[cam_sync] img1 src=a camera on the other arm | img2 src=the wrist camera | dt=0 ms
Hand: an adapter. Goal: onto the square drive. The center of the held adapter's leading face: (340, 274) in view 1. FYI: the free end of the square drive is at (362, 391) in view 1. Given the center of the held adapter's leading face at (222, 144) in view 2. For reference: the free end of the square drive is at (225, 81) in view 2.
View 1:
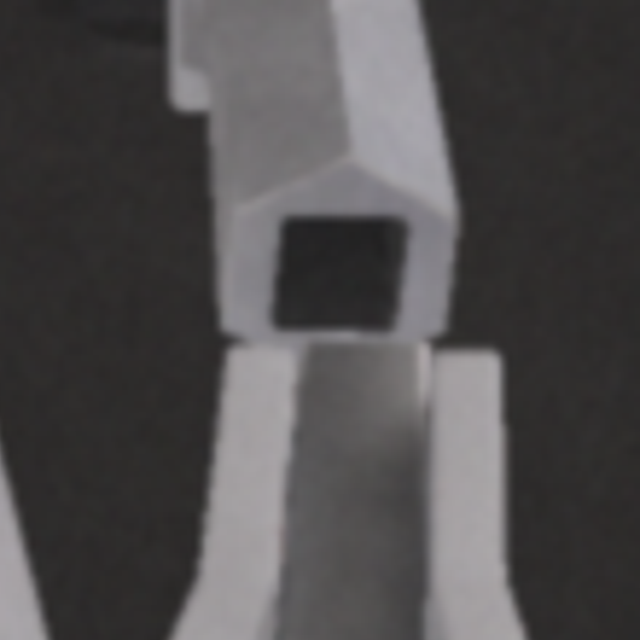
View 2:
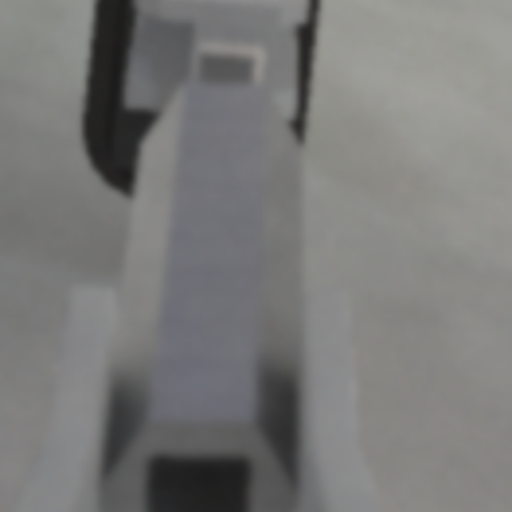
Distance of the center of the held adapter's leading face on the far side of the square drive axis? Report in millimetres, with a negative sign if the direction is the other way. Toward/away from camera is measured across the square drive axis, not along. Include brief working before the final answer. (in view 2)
View 2: leading end at (222, 144), square drive at (225, 81)
View 1: leading end at (340, 274), square drive at (362, 391)
Let g be the gap along the axis, d the offset away from view 2's camera, and s the offset to the right in view 2
s ≈ 0.0 mm
In view 2 it looks 5.2 mm out along the axis: 0.37 g + 0.93 d = 5.2
In view 1 it looks 5.7 mm out along the axis: 0.54 g + 0.05 d + 0.84 s = 5.7
Solving: g = 10.4 mm, d = 1.4 mm
Answer: 1.4
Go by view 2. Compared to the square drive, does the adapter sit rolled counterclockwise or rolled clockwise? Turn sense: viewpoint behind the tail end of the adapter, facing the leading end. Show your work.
Across its leading end, its midline runs from (146, 142) to (297, 146)
Matched to the square drive, that would run from (147, 138) to (296, 150)
So it's rolled about 3° counterclockwise
Answer: counterclockwise
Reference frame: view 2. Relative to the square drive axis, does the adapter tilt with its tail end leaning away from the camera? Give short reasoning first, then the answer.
Leading end at (222, 144)
30 mm back along its center line: (207, 358)
If it were straight, that would be at (212, 319)
The difference has a component of 40.4 px away from the camera
At about 13.3 px/mm, that's 40.4 / 13.3 = 3.0 mm
Its tail end leans asin(3.0 / 30) = 6° that way, so its leading end points toward the camera
Answer: yes
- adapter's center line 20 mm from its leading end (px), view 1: (317, 87)
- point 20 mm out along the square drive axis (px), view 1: (373, 180)
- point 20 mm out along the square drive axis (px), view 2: (220, 176)
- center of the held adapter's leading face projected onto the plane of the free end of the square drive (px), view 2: (224, 96)
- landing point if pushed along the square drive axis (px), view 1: (332, 388)
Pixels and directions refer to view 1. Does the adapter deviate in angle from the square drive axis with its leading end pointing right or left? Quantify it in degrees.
right, 6°
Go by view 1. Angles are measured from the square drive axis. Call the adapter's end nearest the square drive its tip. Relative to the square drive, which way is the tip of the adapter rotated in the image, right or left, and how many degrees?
Right, 6 degrees
